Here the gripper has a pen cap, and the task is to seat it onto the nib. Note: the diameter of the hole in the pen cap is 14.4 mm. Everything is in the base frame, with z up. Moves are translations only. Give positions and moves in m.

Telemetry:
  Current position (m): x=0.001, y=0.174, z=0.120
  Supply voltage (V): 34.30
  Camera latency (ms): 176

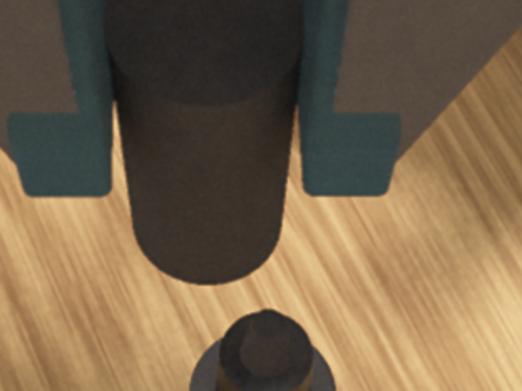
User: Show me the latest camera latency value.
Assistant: 176 ms

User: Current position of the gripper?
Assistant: x=0.001, y=0.174, z=0.120
